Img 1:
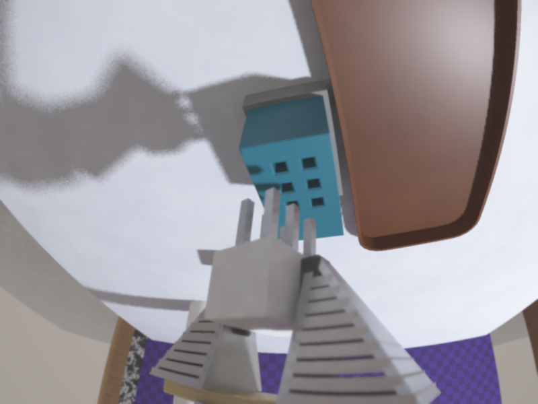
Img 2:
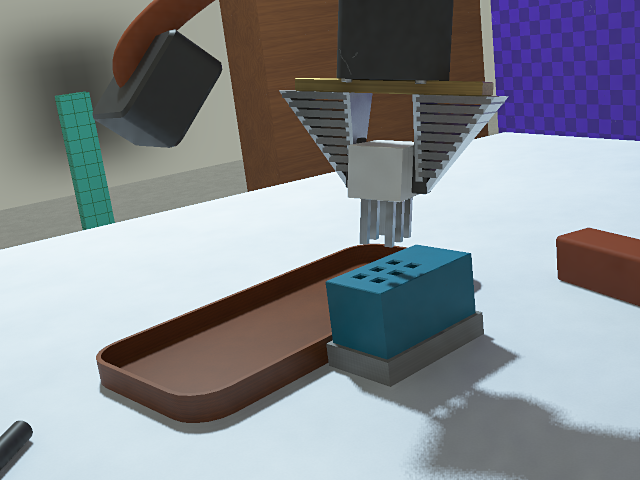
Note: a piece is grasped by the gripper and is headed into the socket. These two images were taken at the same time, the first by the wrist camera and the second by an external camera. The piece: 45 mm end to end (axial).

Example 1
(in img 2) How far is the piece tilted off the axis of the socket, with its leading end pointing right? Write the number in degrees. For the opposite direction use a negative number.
-8

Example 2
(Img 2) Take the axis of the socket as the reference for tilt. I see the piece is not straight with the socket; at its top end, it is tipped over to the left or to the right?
It is tipped to the right.

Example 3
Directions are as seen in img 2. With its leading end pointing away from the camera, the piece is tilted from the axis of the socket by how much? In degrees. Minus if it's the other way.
-4

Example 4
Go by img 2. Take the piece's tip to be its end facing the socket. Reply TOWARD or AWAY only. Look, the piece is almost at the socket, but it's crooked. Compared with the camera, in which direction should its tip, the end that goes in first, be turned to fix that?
AWAY

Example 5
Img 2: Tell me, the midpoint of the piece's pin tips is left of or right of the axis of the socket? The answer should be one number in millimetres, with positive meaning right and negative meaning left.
1.0

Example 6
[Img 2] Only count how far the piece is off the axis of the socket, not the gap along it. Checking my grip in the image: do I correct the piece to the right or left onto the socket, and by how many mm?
Left, 1.0 mm

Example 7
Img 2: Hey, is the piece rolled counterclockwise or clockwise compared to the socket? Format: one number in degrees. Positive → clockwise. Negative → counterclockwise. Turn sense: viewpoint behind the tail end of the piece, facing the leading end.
-23

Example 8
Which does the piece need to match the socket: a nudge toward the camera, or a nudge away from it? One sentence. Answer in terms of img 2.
It needs a nudge away from the camera.

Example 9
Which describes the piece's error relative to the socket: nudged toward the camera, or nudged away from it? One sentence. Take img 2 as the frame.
It's nudged toward the camera.
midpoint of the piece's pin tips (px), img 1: (280, 211)
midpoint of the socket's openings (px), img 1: (299, 186)
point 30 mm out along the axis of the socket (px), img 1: (299, 243)
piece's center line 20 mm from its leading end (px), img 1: (277, 259)
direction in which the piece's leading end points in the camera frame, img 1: [0.07, -0.84, 0.54]
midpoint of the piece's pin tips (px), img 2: (385, 240)
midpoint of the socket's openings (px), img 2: (386, 270)
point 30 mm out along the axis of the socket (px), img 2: (380, 210)
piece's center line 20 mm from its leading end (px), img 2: (387, 197)
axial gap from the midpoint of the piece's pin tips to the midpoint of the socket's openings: 17.7 mm
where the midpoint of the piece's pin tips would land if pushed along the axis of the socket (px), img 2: (389, 276)
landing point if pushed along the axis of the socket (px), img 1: (281, 180)
